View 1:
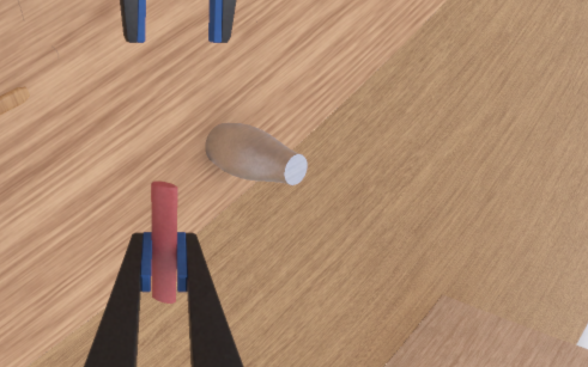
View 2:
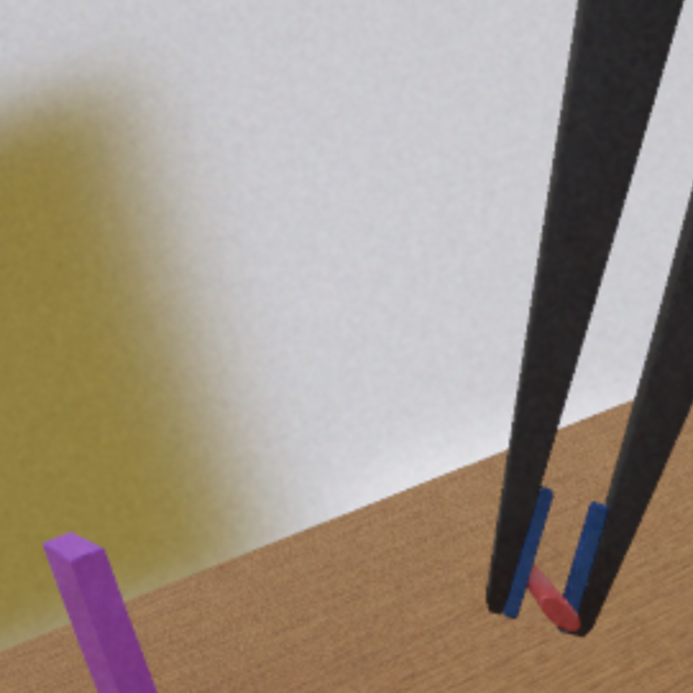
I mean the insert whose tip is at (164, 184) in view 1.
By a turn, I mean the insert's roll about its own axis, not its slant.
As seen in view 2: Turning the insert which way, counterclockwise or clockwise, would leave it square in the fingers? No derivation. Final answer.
Counterclockwise
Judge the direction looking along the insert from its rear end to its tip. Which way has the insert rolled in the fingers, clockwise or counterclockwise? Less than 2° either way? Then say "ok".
Counterclockwise
